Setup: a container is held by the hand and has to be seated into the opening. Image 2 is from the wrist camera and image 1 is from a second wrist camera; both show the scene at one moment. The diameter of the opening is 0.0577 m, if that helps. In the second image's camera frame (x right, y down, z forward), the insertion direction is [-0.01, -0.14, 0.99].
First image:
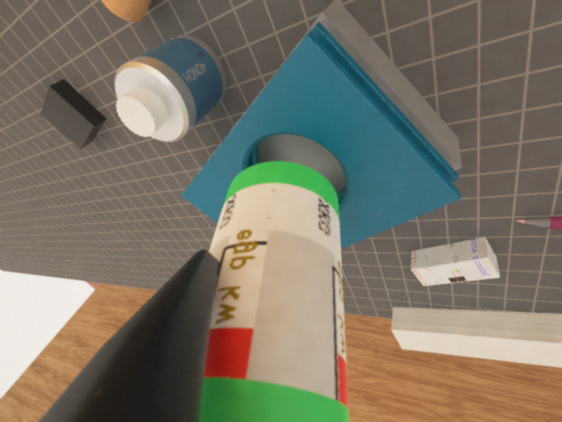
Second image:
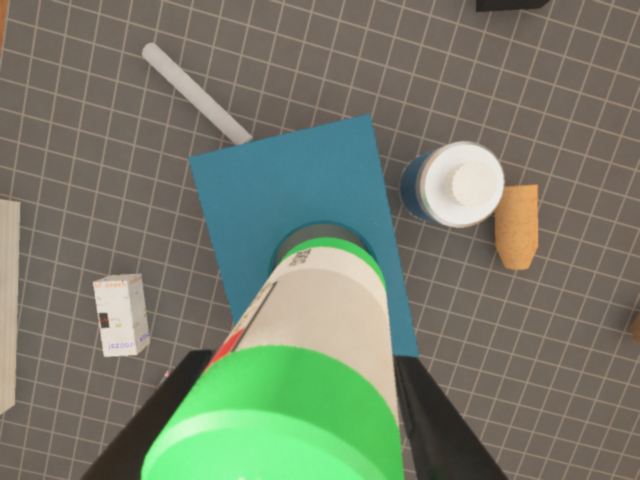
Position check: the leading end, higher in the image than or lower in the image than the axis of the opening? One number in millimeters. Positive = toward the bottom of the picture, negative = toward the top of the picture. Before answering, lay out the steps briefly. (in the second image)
Leading end at [329, 289], opening at [323, 276]
Gap along the axis ≈ 19.3 mm
Pushed straight in, it lands at [327, 279]
Its miss has a component of 3.4 px toward the bottom of the picture
Scale that way ≈ 1.76 px/mm
Offset = 3.4 / 1.76 = 1.9 mm
Answer: 1.9

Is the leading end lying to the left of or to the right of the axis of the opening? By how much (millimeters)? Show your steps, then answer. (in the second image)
Leading end at [329, 289], opening at [323, 276]
Gap along the axis ≈ 19.3 mm
Pushed straight in, it lands at [327, 279]
Its miss has a component of 3.4 px to the right
Scale that way ≈ 1.81 px/mm
Offset = 3.4 / 1.81 = 1.9 mm
Answer: 1.9 mm right

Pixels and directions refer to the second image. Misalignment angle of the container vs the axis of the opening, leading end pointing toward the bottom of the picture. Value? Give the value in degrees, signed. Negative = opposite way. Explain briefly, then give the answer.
Leading end at [329, 289]
50 mm back along its center line: [312, 350]
If it were straight, that would be at [337, 329]
The difference has a component of 22.8 px toward the bottom of the picture
At about 2.69 px/mm, that's 22.8 / 2.69 = 8.5 mm
Its rear end leans asin(8.5 / 50) = 10° that way, so its leading end points toward the top of the picture
Answer: -10
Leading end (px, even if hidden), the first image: [282, 202]
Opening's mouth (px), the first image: [293, 182]
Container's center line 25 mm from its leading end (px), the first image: [277, 242]
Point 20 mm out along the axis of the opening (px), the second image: [325, 285]
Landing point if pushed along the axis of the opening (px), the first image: [293, 178]

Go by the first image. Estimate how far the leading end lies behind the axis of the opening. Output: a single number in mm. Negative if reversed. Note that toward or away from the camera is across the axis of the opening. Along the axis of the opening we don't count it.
-2.6

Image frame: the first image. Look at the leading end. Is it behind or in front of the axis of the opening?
In front
